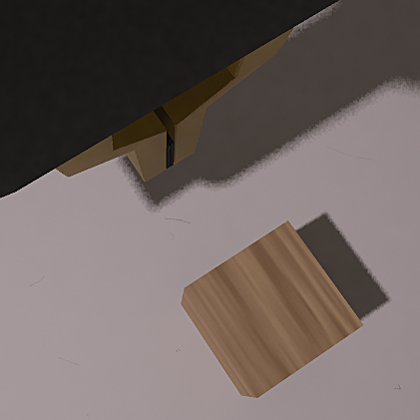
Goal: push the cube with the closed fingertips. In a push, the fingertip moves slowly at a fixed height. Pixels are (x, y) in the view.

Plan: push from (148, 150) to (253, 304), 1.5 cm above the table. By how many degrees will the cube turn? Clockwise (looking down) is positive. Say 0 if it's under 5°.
0
